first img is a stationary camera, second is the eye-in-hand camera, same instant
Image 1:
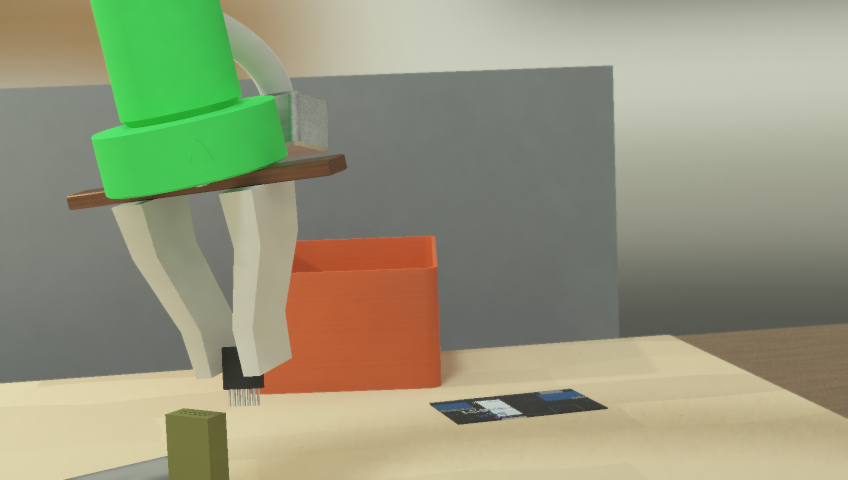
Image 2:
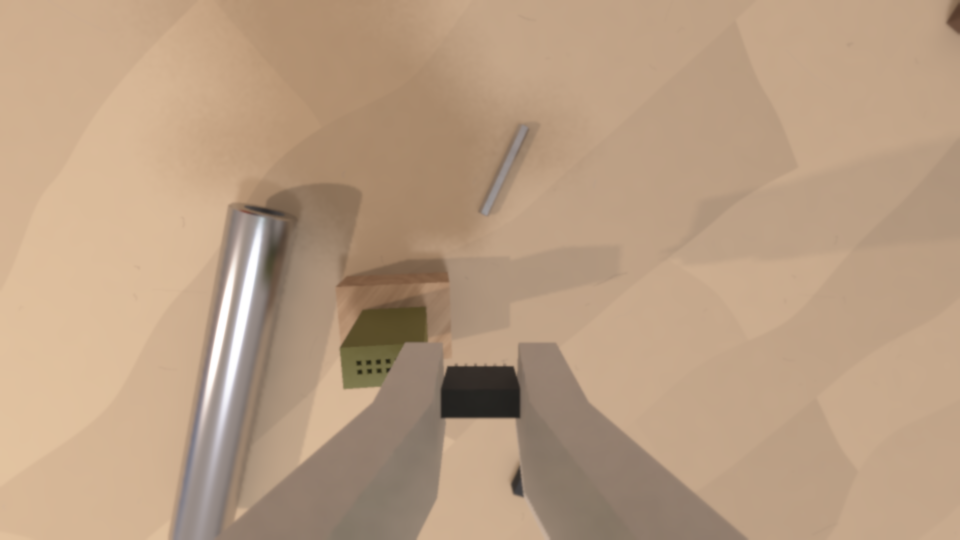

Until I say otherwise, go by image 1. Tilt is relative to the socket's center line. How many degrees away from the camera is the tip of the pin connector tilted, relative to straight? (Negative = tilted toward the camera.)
-11°

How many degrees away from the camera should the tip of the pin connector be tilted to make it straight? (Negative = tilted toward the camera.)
11°

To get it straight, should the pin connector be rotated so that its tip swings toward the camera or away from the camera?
Away from the camera

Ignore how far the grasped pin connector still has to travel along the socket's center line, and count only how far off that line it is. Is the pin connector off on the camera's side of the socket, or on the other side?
the camera's side

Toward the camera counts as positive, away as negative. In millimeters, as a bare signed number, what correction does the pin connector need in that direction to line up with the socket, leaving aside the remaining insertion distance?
-16.4

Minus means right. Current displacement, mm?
-19.7 mm

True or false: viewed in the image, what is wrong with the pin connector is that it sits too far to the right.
True
